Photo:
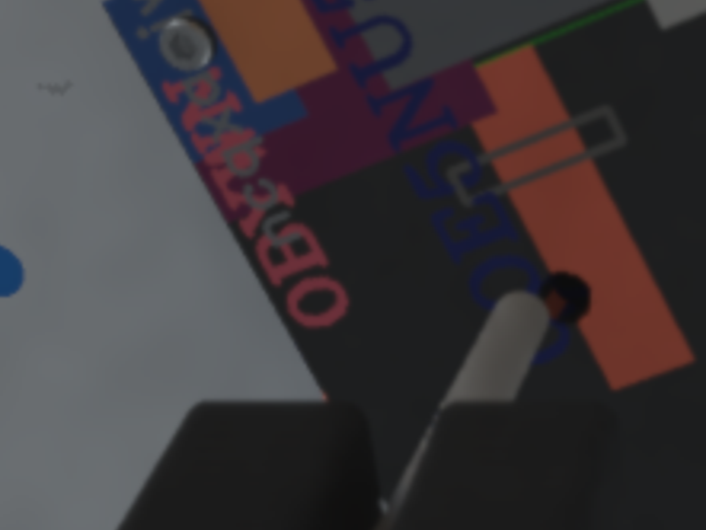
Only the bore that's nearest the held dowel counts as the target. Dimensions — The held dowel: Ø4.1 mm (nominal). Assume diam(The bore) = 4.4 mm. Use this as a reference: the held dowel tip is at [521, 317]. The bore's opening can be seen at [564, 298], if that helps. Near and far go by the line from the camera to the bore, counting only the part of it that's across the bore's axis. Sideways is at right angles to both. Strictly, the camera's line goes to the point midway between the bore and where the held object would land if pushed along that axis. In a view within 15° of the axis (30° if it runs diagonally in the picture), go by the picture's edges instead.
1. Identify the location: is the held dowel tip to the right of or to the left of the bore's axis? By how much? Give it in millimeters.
Left, 2 mm

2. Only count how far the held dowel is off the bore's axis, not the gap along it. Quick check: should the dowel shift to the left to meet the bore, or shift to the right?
It should shift to the right.

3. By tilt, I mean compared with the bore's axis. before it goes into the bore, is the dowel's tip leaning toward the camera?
no

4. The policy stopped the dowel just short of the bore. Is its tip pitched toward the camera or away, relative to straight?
Its tip is pitched away from the camera.
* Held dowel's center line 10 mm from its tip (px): [485, 389]
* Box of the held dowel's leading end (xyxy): [494, 292, 548, 341]
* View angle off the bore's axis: 33°

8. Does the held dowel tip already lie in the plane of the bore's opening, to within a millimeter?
No
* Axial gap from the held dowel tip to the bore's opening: 6 mm
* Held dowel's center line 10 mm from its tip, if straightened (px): [470, 388]
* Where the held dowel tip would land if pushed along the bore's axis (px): [547, 280]
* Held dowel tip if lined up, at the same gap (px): [538, 336]
